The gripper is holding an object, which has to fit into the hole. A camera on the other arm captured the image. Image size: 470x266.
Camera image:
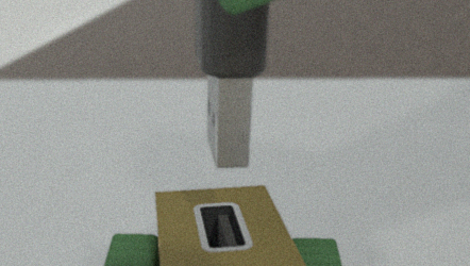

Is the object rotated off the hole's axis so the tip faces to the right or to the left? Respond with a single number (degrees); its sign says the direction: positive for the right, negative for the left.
-1.2
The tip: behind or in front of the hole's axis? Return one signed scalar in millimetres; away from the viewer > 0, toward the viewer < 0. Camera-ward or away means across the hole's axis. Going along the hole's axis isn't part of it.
2
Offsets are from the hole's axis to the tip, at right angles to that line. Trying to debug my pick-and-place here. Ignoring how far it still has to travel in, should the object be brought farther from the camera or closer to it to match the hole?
Closer
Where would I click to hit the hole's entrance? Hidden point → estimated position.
(221, 225)
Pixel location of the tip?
(226, 152)
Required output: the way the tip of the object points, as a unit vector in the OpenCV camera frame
[-0.02, 0.87, 0.49]
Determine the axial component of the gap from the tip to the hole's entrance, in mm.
11 mm
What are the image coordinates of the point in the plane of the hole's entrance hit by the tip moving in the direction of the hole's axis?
(226, 219)
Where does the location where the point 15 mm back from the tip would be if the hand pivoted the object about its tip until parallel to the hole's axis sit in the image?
(226, 41)
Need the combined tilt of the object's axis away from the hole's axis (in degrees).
1.3°
